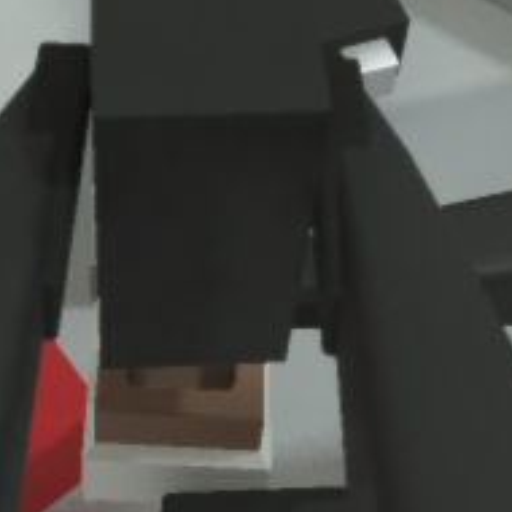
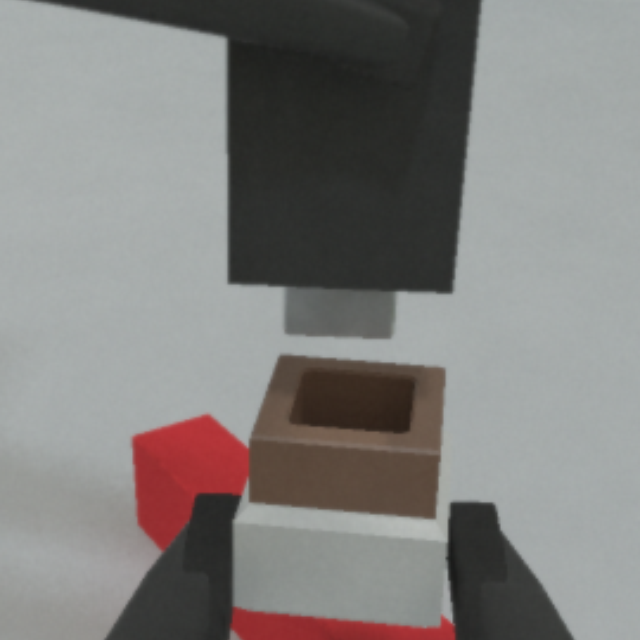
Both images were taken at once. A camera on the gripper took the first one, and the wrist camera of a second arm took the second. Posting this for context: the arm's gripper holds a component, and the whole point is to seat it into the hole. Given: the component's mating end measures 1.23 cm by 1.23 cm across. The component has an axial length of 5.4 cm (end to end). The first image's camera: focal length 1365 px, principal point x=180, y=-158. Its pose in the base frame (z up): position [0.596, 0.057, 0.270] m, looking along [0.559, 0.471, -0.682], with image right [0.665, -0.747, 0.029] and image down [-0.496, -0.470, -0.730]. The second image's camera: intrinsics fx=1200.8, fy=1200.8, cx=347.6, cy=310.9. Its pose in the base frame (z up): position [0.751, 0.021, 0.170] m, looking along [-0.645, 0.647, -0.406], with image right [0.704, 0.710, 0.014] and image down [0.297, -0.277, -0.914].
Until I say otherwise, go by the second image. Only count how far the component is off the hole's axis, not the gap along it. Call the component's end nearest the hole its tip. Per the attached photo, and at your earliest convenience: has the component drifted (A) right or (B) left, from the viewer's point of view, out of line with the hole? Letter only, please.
B
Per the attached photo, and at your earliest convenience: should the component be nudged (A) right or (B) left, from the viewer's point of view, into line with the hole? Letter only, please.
A
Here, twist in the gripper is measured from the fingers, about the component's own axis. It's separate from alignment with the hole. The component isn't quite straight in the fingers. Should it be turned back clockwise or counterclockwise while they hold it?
It should be turned back clockwise, 6 degrees.
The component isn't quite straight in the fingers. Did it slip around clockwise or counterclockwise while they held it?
It slipped around counterclockwise, 6 degrees.
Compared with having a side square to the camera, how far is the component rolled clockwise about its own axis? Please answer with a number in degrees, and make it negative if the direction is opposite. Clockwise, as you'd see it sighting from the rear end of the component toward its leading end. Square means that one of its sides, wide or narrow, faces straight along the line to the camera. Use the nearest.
0
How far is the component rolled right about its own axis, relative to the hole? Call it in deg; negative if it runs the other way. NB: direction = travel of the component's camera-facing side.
6
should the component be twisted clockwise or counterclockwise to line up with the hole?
clockwise
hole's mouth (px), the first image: x=182, y=335
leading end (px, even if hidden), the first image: x=185, y=307
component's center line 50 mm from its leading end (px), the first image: x=201, y=41
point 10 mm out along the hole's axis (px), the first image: x=184, y=294
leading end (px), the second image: x=339, y=315
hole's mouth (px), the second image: x=353, y=398
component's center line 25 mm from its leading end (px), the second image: x=348, y=99
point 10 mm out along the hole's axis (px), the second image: x=357, y=321
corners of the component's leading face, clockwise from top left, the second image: x=290, y=293, x=388, y=297, x=391, y=339, x=285, y=335
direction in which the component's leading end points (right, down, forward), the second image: [-0.04, 0.91, 0.41]
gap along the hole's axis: 10.6 mm
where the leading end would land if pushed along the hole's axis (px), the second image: x=335, y=397
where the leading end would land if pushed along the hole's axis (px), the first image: x=182, y=350
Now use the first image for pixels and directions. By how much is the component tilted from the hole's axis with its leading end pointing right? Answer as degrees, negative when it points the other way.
0
